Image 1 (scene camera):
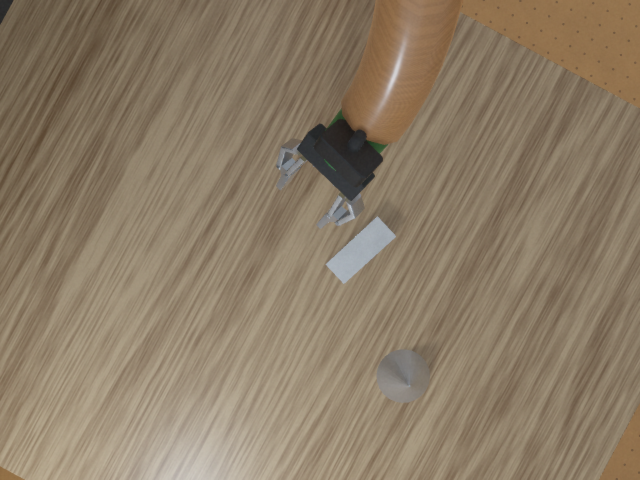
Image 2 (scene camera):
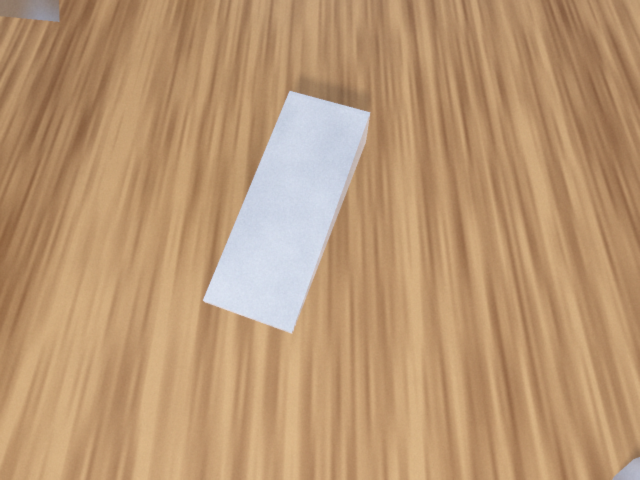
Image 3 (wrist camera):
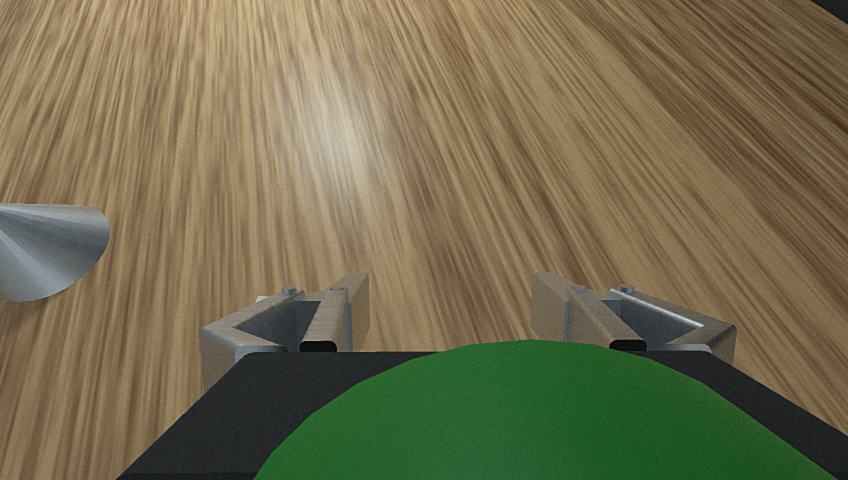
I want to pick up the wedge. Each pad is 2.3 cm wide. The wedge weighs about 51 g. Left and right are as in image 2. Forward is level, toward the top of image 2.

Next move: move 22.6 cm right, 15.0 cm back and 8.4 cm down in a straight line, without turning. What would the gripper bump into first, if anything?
The steel cone
